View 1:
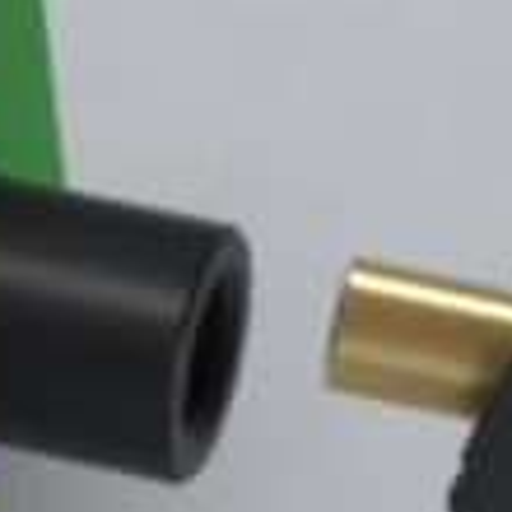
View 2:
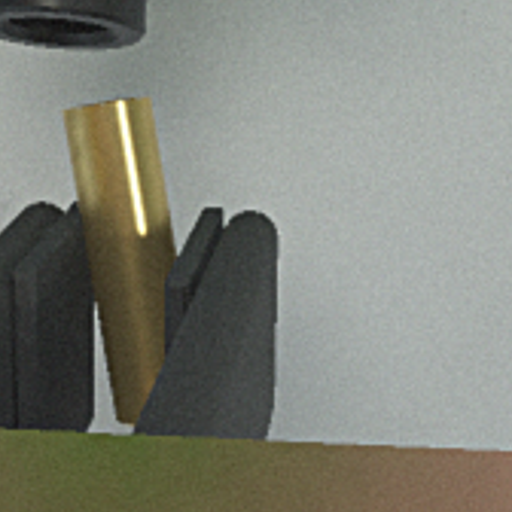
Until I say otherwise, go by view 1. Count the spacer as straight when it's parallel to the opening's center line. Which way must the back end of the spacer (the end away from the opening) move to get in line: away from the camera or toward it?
Toward it
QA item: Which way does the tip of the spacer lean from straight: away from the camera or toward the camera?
The tip leans 17.6° toward the camera.
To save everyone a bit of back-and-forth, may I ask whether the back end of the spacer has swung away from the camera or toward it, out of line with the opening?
Away
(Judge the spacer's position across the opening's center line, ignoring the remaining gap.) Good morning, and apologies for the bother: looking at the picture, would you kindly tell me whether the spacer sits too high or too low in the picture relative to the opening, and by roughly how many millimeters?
Too high, by 3.4 mm
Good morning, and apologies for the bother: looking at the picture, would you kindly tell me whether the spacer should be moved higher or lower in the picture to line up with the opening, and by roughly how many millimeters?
Lower, by 3.4 mm
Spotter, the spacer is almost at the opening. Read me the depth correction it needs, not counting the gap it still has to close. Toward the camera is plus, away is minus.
+2.9 mm
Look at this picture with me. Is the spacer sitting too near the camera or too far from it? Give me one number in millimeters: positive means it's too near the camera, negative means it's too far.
-2.9 mm
